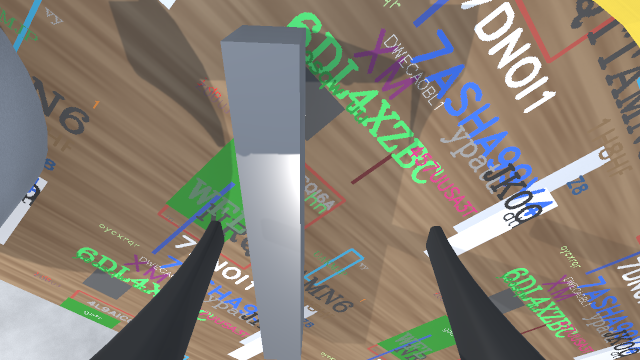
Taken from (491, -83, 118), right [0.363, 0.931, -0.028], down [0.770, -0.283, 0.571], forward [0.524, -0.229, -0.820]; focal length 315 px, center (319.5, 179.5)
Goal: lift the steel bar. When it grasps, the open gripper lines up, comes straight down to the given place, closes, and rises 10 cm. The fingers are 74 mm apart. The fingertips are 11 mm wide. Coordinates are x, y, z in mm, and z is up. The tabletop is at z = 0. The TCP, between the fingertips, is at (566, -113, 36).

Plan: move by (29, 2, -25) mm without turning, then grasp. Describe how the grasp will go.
A finger hits the steel bar on the way in.
